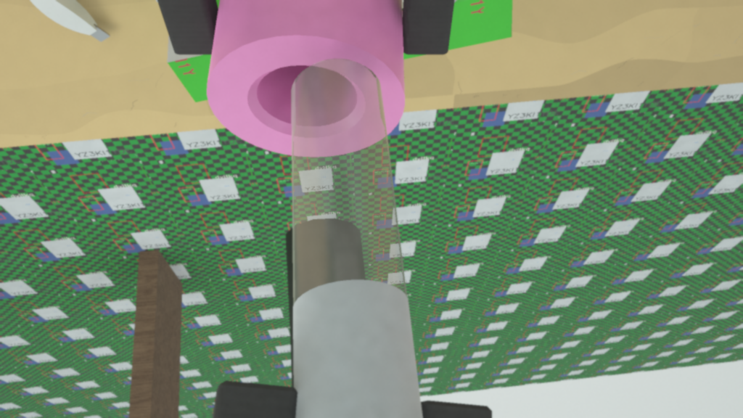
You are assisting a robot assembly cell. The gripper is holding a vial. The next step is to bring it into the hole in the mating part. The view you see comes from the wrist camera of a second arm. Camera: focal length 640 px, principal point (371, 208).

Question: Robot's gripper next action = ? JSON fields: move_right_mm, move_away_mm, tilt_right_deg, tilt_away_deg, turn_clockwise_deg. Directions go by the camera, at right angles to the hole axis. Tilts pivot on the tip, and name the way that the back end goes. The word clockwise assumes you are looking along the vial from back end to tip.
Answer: {"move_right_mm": -4.6, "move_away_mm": 11.5, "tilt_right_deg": -4, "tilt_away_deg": 8, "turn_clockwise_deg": 0}
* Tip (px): (336, 89)
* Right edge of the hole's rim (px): (357, 107)
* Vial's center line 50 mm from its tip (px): (358, 414)
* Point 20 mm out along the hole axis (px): (301, 206)
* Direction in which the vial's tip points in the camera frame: [-0.08, -0.82, 0.57]
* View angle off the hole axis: 53°
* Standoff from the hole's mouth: 5 mm
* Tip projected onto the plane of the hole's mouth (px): (337, 61)
